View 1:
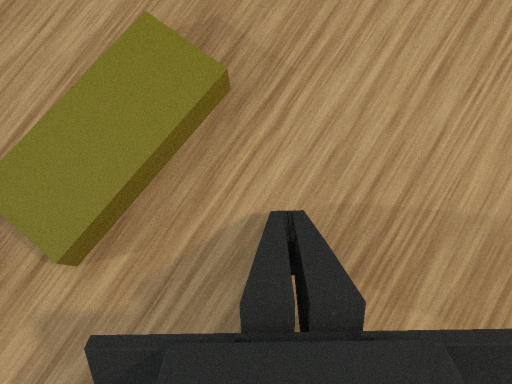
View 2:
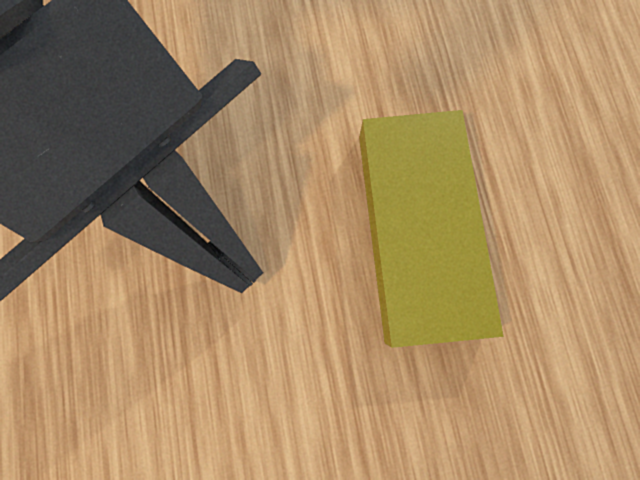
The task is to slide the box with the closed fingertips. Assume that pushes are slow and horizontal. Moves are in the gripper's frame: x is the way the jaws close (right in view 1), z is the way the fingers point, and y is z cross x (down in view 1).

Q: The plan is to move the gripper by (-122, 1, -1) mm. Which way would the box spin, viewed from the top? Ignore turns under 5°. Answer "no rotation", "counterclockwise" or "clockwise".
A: clockwise
